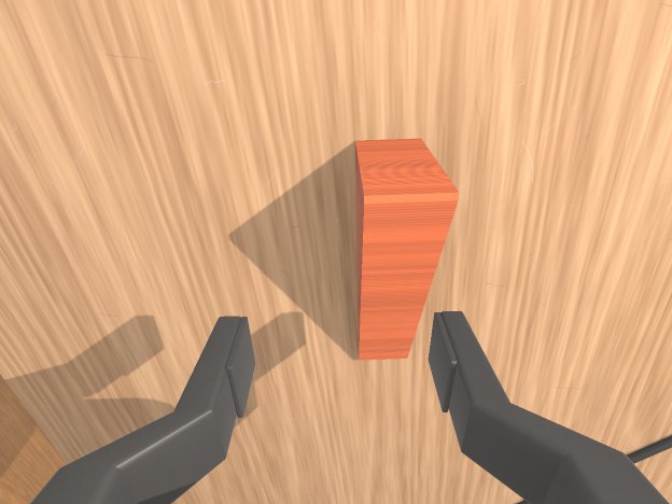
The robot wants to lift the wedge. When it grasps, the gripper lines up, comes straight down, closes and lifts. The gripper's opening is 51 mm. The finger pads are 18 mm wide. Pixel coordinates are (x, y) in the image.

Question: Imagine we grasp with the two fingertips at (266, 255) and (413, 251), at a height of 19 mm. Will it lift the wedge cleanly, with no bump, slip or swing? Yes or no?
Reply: No
